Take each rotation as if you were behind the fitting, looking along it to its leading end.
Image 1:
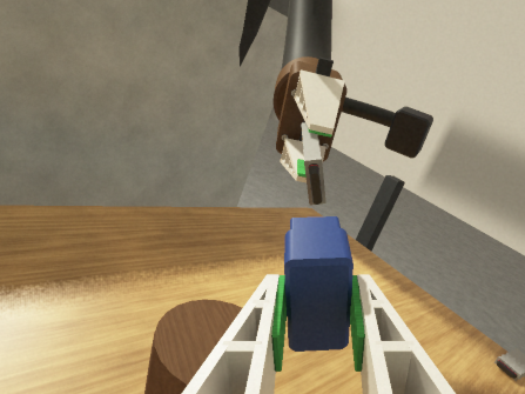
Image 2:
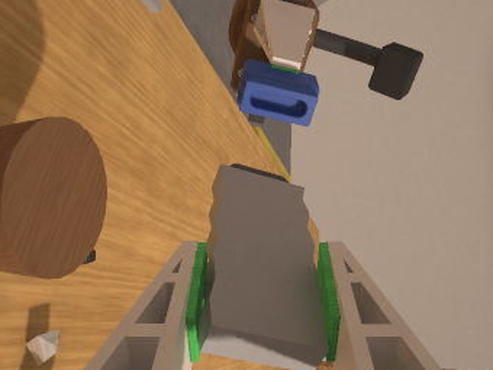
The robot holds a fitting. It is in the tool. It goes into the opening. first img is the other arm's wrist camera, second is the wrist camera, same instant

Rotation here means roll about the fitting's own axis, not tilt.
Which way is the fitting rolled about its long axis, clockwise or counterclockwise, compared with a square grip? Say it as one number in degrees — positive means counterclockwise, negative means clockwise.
-20
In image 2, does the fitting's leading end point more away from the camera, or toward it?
away
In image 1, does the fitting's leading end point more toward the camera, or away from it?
toward
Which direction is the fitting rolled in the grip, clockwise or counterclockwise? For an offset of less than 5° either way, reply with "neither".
clockwise
